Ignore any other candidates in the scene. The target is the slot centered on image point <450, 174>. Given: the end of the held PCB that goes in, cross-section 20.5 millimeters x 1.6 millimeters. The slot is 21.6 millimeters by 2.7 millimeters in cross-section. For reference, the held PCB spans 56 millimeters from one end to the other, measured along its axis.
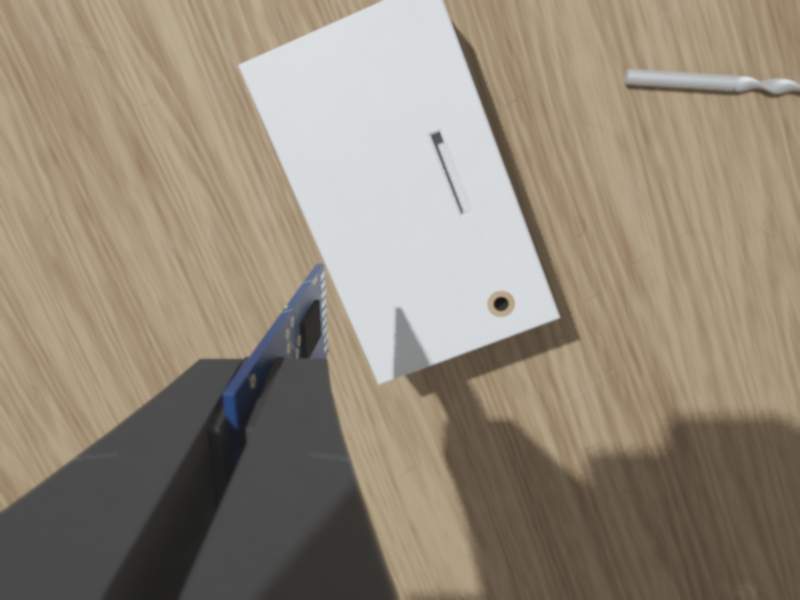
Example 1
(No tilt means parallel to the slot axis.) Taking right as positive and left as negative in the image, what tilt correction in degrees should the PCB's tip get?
-4°
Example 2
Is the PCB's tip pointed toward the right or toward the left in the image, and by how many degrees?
Toward the right, 4°
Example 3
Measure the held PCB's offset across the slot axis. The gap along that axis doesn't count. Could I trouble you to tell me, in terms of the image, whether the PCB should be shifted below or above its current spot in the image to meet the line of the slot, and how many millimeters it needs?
Above, 25.7 mm
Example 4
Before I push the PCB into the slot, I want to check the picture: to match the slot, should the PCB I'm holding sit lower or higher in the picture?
higher
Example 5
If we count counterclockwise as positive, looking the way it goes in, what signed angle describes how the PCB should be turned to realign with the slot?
22°
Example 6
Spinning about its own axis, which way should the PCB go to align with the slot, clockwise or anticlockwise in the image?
It should go anticlockwise.
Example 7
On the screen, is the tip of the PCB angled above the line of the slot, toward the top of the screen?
Yes
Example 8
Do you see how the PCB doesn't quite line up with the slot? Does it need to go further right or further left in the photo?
It needs to go further right.
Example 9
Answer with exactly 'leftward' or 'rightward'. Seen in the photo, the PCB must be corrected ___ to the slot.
rightward
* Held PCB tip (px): [322, 309]
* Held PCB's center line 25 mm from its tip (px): [293, 361]
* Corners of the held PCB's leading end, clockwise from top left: [316, 263], [324, 263], [328, 353], [321, 353]
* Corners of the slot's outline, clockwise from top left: [430, 135], [440, 131], [471, 211], [461, 215]
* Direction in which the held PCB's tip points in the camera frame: [0.10, -0.34, 0.94]
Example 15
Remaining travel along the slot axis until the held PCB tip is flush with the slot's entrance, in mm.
Can't tell exactly from nearly end-on: roughly 26 to 45 mm. A side view would settle it.
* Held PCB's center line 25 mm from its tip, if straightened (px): [301, 347]
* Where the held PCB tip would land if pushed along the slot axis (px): [343, 273]
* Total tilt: 7°
